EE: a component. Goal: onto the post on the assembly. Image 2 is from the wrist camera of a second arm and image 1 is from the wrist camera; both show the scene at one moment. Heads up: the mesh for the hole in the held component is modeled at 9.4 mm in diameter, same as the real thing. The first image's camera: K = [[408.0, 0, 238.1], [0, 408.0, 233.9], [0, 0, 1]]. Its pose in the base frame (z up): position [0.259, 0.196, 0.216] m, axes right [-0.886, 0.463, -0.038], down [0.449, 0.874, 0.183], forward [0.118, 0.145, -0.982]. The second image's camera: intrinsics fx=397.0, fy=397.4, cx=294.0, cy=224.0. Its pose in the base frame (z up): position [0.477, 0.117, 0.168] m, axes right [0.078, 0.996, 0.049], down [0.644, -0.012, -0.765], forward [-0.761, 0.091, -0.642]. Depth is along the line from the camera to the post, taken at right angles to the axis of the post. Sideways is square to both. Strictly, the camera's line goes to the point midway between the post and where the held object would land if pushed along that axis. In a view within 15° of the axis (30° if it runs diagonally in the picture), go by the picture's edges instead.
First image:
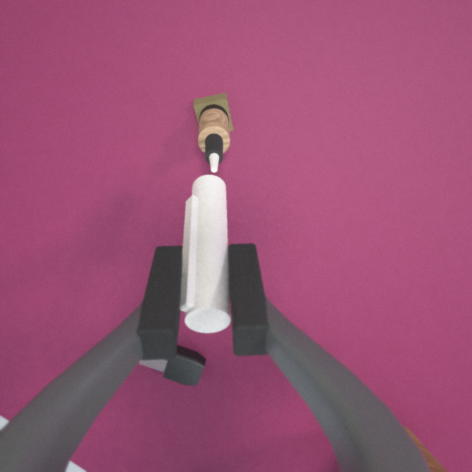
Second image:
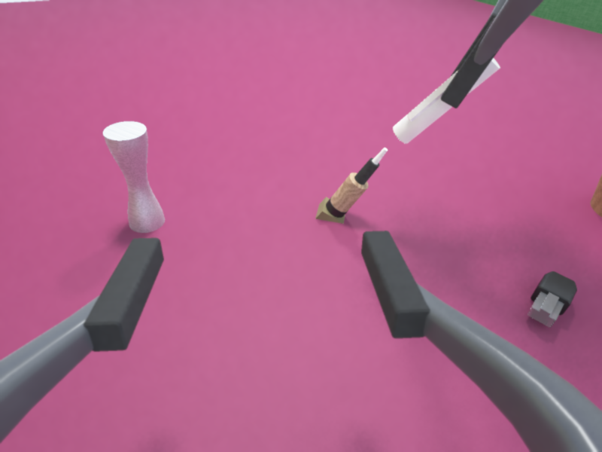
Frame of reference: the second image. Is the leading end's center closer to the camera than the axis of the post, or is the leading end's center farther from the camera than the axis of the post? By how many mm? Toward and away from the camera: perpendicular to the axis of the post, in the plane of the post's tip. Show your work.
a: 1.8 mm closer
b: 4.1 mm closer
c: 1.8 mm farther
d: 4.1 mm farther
The second image: leading end at (400, 135), post at (385, 149)
The first image: leading end at (209, 187), post at (214, 169)
Let g be the gap along the axis, d the offset away from the second image's camera, and s the offset to the right in the second image
s ≈ 1.2 mm
In the second image it looks 10.9 mm out along the axis: 0.92 g + 0.39 d = 10.9
In the first image it looks -1.9 mm across the axis (right is positive): 1.0 d - 0.07 s = -1.9
Solving: g = 12.6 mm, d = -1.8 mm
=> a
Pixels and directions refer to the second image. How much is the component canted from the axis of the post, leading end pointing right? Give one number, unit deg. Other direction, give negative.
-10
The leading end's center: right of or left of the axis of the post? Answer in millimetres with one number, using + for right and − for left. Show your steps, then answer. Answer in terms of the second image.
Leading end at (400, 135), post at (385, 149)
Gap along the axis ≈ 12.6 mm
Pushed straight on, it lands at (386, 151)
Its miss has a component of 2.0 px right
Scale that way ≈ 1.71 px/mm
Offset = 2.0 / 1.71 = 1.2 mm
=> 1.2
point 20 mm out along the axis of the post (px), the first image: (214, 195)
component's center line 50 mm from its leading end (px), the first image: (207, 299)
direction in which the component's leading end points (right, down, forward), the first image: [-0.04, -0.71, 0.70]
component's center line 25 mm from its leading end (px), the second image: (436, 104)
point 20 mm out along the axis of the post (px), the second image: (407, 122)
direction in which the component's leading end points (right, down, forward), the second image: [-0.60, 0.50, 0.63]
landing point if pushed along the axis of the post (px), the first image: (209, 171)
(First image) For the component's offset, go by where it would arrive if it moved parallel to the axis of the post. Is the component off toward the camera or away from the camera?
away from the camera
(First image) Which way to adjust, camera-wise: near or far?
Near.
